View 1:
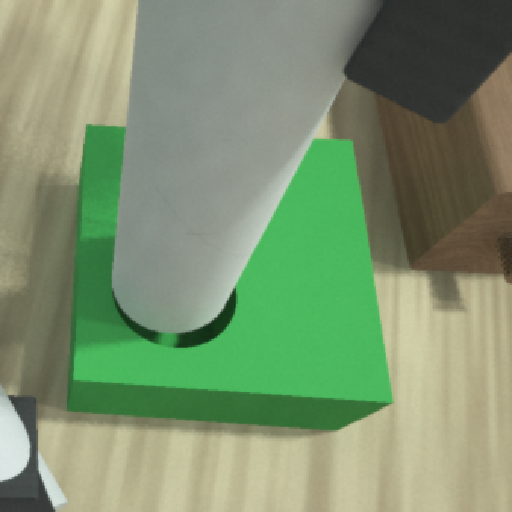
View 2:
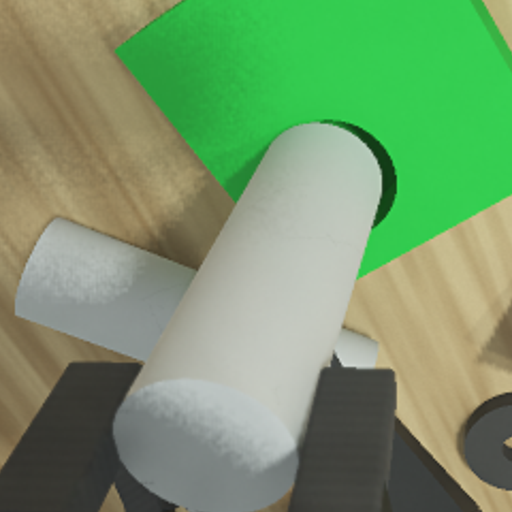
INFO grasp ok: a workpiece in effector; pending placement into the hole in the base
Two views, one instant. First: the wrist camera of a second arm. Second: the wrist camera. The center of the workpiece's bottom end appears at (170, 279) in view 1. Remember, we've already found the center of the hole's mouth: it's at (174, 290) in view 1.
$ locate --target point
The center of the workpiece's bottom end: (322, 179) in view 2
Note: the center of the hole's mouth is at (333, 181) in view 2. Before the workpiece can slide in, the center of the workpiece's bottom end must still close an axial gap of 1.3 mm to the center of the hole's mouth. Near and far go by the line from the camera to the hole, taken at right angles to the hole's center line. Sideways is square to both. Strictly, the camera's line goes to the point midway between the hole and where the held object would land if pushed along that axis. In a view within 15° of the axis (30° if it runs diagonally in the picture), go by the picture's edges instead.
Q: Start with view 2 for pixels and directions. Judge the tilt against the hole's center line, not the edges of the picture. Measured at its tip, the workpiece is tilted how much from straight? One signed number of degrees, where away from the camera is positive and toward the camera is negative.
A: -5°
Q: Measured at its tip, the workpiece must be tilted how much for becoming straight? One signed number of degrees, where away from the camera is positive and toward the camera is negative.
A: +5°
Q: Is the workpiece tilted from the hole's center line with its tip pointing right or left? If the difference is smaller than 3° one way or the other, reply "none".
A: none
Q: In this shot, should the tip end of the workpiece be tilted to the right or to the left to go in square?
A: It should be tilted to the left.
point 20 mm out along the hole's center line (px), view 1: (200, 238)
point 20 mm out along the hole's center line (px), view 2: (319, 222)
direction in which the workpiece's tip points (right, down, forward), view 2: [0.06, -0.58, 0.81]
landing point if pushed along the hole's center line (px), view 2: (323, 176)
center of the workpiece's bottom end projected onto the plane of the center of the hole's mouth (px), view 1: (168, 282)
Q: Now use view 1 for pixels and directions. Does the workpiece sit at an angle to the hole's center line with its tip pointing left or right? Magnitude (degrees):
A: right, 4°
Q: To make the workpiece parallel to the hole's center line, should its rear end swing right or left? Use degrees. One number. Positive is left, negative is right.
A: -4
